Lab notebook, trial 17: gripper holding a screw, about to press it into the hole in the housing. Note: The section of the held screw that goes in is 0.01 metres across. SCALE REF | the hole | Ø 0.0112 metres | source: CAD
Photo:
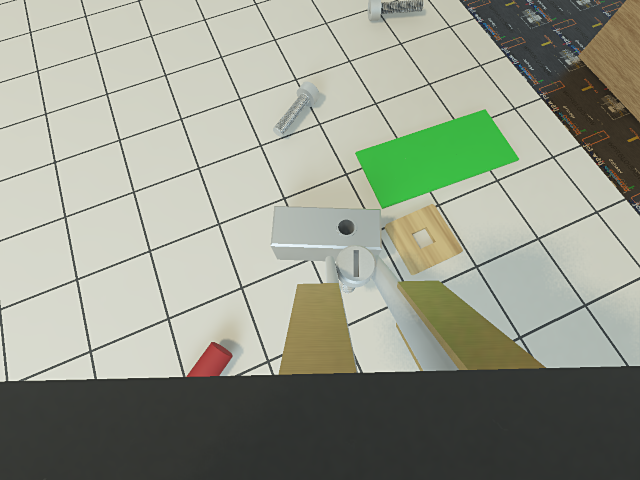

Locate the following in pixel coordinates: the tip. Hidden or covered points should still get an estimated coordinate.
(347, 285)
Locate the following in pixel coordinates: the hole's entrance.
(346, 227)
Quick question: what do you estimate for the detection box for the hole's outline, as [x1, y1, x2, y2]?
[338, 219, 354, 234]
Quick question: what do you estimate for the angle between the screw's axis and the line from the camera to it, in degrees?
12
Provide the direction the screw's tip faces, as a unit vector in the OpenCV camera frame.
[0.01, 0.32, 0.95]
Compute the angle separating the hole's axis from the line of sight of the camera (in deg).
22
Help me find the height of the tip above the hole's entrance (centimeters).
0.14
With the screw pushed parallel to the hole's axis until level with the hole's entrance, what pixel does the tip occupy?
(347, 286)
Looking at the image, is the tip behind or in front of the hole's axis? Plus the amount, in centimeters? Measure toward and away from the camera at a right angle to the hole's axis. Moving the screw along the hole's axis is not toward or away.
3.92 cm in front
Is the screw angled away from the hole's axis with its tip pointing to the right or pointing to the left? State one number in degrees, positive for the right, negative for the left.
0
